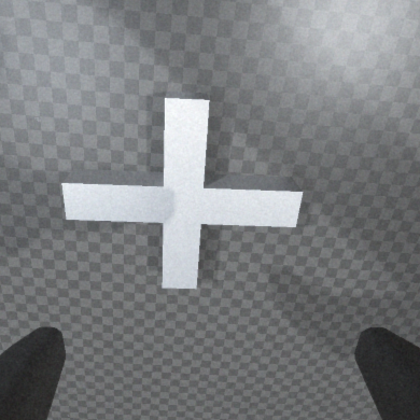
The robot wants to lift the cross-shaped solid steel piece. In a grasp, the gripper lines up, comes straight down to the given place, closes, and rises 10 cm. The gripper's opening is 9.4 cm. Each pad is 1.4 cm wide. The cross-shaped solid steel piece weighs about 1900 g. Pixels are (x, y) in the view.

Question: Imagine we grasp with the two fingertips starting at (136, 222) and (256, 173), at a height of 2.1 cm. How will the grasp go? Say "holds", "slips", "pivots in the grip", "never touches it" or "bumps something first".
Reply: bumps something first
